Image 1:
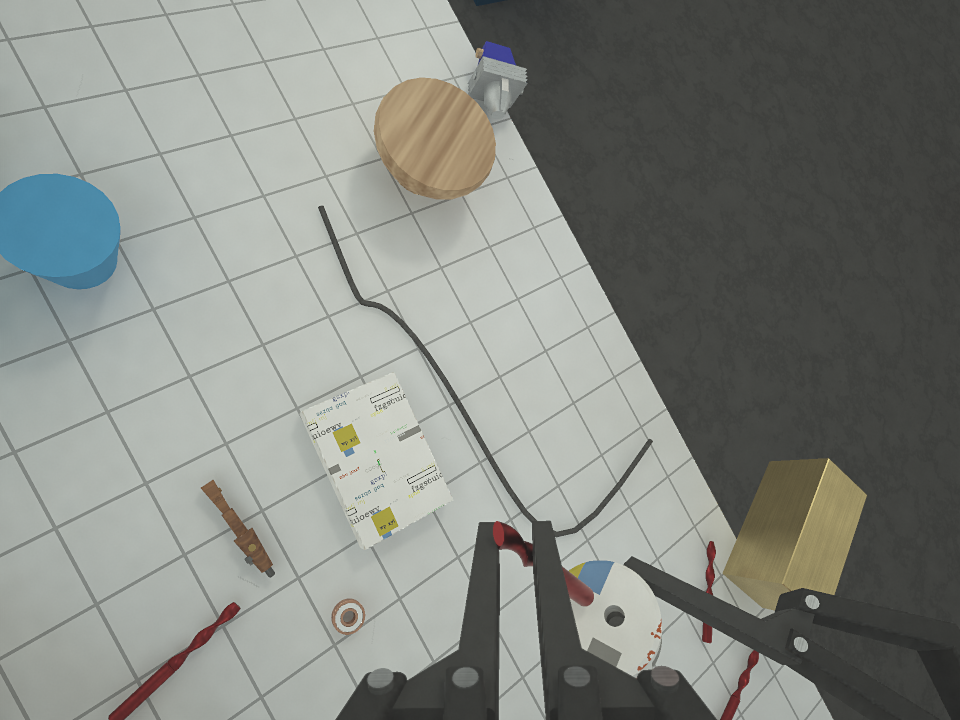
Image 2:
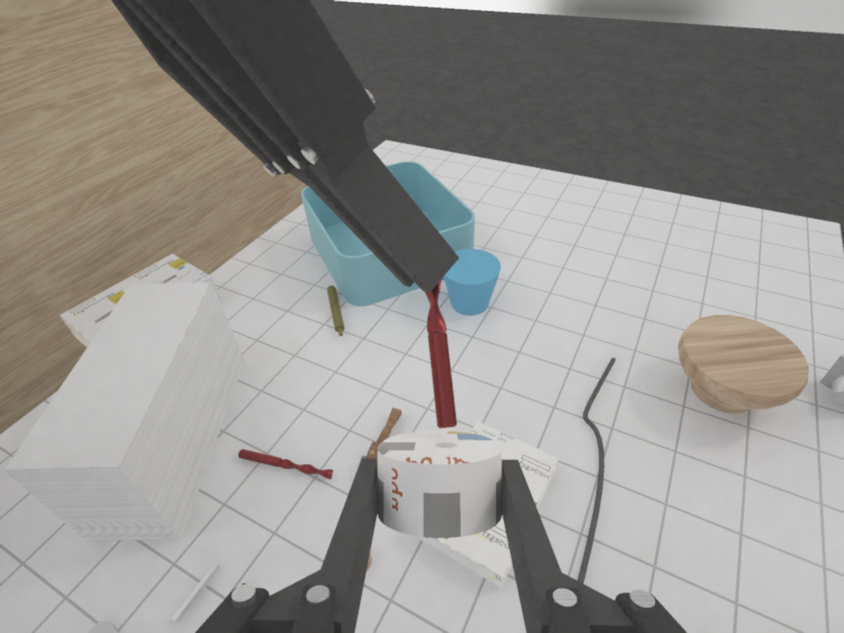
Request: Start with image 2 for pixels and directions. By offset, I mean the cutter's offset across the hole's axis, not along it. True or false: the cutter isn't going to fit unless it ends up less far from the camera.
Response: True
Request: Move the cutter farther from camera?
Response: No
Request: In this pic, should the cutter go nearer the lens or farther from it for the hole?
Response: Nearer
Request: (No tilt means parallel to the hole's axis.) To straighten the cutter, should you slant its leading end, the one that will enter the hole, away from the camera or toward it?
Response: away
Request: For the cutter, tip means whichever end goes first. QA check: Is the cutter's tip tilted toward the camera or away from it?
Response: The tip is tilted 10° toward the camera.
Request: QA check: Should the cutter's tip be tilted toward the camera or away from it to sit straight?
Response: The tip should be tilted 10° away from the camera.
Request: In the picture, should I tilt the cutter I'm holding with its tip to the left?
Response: Yes
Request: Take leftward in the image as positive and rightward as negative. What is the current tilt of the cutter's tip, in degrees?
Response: -6°
